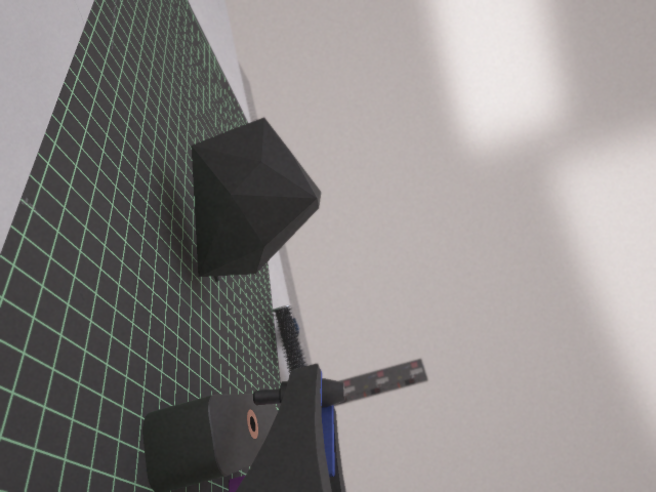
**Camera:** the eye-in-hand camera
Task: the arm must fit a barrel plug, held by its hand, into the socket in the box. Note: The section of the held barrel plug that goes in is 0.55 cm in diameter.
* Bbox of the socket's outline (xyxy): [249, 416, 255, 432]
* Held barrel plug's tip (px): [254, 397]
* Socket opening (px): [252, 424]
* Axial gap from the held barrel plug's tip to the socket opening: 4.5 mm
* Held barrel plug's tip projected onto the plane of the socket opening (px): [243, 400]
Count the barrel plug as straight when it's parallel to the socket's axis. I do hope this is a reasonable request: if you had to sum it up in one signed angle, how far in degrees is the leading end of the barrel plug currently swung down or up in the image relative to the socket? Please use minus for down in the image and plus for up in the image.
+11°
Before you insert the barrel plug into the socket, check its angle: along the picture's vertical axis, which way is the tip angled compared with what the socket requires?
Up
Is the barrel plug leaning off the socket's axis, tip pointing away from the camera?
No
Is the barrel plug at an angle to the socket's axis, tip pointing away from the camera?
No
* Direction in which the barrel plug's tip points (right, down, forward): [-0.99, 0.09, 0.05]
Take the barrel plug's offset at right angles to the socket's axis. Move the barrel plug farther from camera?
Yes
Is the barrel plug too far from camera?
No
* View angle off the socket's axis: 70 deg
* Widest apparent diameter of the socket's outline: 16 px
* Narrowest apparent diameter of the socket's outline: 5 px
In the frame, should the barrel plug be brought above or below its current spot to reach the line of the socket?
Below
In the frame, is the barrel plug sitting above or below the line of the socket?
Above
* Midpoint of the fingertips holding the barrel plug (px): [313, 389]
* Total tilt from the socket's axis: 12 deg
